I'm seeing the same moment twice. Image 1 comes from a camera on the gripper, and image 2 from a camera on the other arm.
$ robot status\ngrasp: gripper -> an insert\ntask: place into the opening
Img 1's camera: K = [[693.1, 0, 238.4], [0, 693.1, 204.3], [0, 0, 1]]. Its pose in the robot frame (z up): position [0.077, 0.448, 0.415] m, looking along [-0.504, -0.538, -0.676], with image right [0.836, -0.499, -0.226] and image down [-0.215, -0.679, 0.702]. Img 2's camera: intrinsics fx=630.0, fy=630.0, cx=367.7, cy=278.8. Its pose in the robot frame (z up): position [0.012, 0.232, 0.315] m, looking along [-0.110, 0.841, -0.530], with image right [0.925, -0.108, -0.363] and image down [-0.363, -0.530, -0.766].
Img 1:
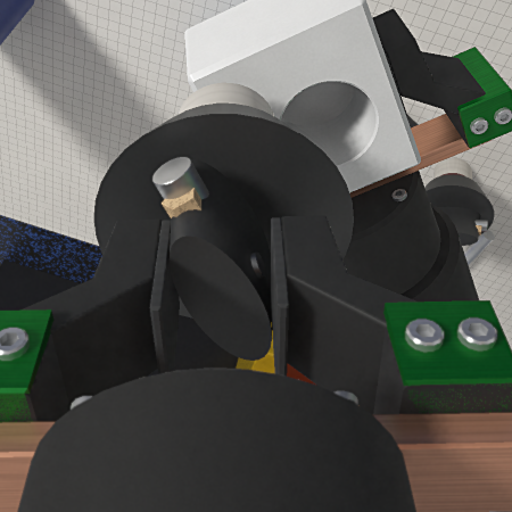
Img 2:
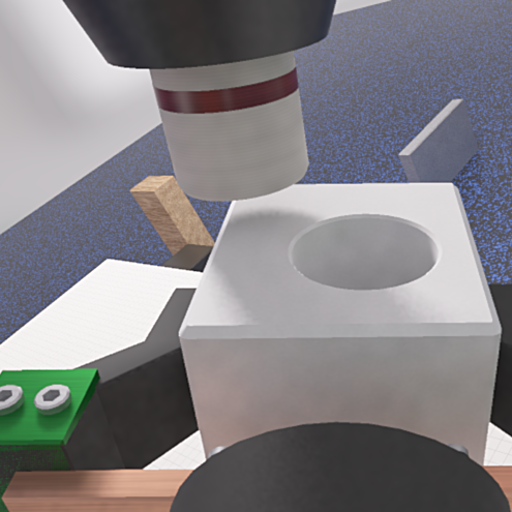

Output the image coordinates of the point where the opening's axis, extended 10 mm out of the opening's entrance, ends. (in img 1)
[335, 144]
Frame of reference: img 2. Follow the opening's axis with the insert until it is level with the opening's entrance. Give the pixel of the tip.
[248, 208]
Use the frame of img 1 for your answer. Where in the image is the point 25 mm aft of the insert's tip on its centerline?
[225, 175]
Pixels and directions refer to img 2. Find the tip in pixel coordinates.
[244, 176]
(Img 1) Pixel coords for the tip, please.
[225, 126]
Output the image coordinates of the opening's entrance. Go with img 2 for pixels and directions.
[364, 248]
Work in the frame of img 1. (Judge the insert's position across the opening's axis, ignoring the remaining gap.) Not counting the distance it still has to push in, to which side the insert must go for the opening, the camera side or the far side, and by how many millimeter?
To the far side, 14.0 mm.
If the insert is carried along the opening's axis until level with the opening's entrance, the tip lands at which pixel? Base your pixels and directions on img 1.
[223, 113]
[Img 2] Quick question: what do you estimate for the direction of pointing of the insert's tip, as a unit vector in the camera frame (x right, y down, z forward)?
[0.08, 0.86, 0.50]
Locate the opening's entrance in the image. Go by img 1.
[328, 127]
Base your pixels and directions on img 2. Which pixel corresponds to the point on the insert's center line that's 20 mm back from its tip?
[226, 81]
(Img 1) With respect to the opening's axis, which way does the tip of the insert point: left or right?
Right
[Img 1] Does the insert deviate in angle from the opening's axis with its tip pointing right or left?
Right
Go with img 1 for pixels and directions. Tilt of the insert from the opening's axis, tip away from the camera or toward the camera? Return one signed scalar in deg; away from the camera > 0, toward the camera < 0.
1.4
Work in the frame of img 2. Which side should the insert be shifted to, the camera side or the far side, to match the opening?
The camera side, 21.1 mm.
